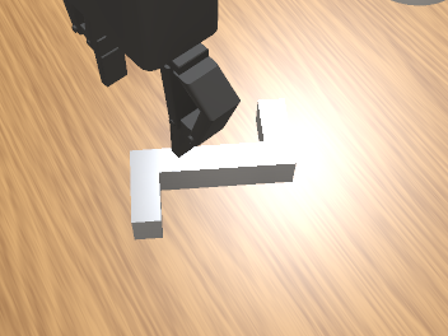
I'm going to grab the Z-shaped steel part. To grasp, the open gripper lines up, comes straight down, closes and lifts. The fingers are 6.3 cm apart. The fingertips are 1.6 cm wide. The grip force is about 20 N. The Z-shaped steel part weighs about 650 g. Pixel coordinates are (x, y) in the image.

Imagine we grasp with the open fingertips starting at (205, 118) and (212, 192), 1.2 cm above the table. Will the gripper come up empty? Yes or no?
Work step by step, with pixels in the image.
Way in: clear.
The fingers overlap it by 1.1 cm from their tips.
Width at the pads: 1.8 cm
Once gripped, the pads press on it head-on.
Weight: about 650 g
Center of mass: (212, 166), 0.2 cm horizontally from the middle of where it's gripped
The pads can hold that.
Answer: No
